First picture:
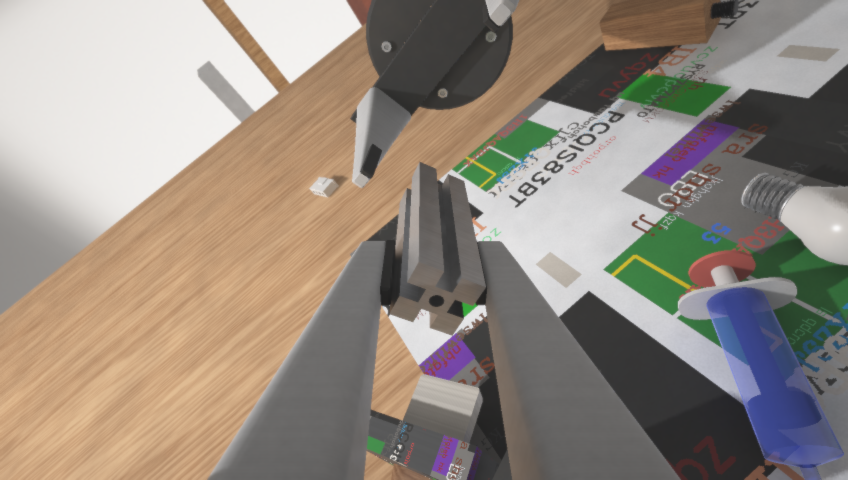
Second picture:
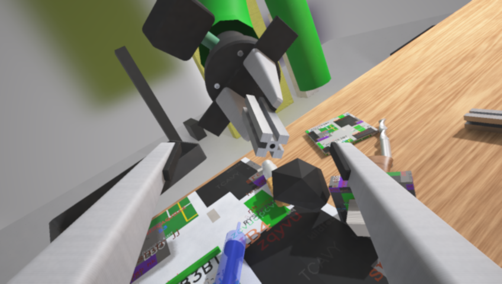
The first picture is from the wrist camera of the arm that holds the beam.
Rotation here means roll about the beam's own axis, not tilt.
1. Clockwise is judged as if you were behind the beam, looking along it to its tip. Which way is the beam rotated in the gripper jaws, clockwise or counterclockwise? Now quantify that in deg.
clockwise, 24.8 degrees
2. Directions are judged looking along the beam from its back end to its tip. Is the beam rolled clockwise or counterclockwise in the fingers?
clockwise
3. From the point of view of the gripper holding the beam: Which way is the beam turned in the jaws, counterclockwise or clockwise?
clockwise
